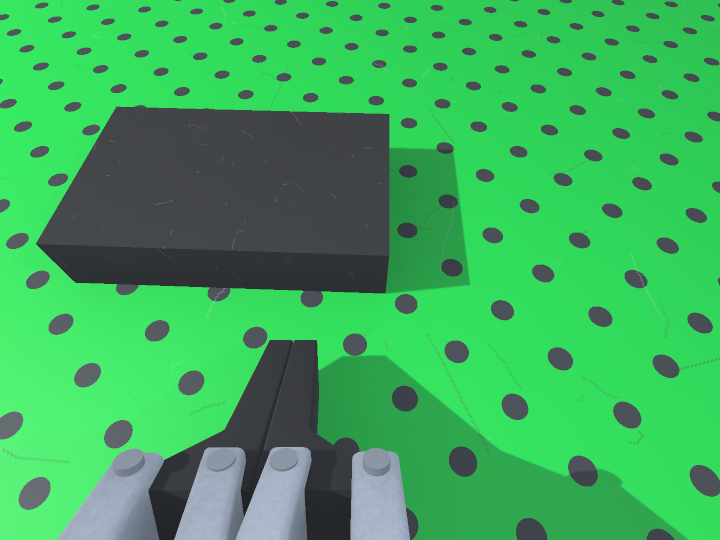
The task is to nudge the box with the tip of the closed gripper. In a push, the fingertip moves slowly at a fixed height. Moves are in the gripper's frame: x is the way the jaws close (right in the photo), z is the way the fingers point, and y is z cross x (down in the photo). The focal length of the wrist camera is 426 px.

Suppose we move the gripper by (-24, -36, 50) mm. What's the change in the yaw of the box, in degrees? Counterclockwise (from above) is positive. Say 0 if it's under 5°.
0
